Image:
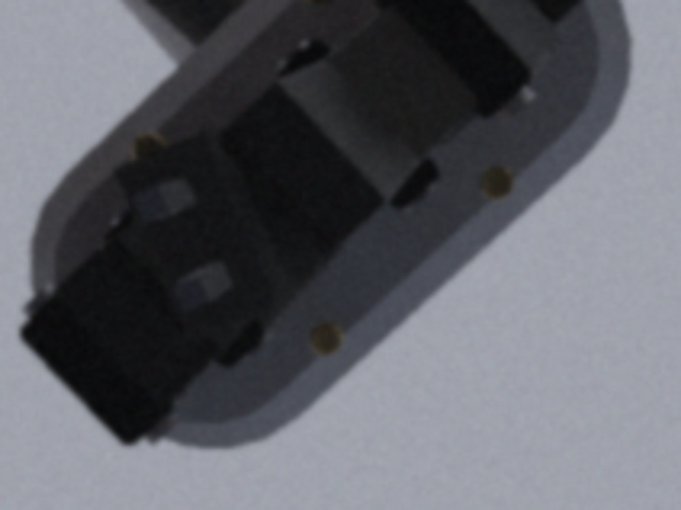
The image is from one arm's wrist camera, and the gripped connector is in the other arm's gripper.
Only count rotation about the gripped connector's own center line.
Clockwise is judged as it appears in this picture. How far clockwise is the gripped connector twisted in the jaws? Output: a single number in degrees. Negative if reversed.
19
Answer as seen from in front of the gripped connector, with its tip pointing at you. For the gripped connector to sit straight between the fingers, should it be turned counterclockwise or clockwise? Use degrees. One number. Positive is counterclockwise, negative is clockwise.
19
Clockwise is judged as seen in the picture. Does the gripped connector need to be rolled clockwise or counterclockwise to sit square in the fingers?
counterclockwise
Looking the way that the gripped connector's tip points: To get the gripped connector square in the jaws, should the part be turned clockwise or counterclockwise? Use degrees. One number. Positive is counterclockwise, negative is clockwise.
-19
